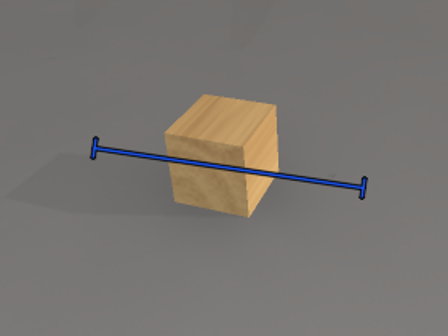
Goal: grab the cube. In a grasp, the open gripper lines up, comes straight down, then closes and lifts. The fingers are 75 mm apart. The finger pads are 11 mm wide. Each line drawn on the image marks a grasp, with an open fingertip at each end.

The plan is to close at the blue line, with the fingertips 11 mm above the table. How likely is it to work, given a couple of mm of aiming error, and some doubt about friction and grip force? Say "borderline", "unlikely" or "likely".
likely
